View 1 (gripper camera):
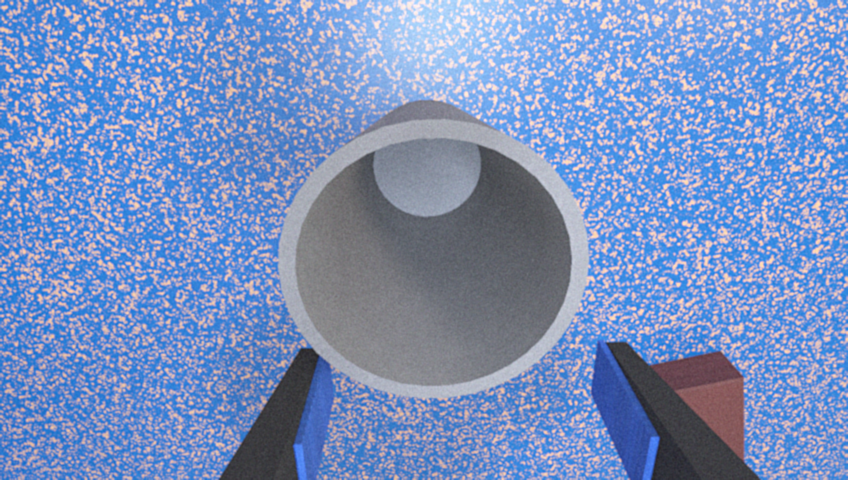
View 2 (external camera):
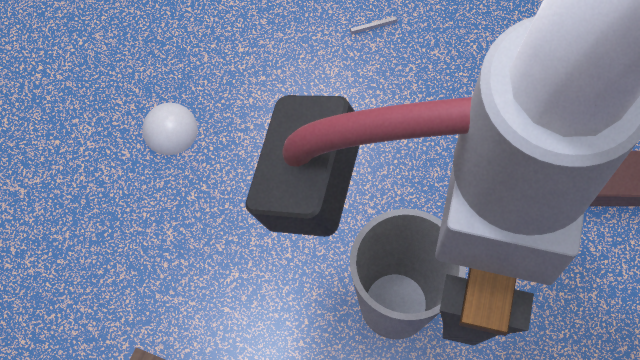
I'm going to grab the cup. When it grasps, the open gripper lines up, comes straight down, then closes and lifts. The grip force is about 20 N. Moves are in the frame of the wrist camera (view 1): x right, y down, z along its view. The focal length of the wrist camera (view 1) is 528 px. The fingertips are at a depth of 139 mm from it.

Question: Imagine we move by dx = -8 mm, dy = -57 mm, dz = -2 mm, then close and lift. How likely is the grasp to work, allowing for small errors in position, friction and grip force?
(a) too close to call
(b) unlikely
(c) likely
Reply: c

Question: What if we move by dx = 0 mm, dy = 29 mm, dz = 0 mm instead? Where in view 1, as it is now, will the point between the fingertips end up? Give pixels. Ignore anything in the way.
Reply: (462, 479)

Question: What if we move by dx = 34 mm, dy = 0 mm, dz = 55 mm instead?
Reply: (545, 332)

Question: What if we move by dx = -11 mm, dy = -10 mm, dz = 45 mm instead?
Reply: (420, 309)

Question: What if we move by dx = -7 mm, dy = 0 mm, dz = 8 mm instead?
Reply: (436, 362)

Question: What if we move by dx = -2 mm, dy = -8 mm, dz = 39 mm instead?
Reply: (447, 317)

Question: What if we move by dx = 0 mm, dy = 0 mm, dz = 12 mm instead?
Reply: (459, 359)

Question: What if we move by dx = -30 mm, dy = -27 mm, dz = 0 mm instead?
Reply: (346, 265)
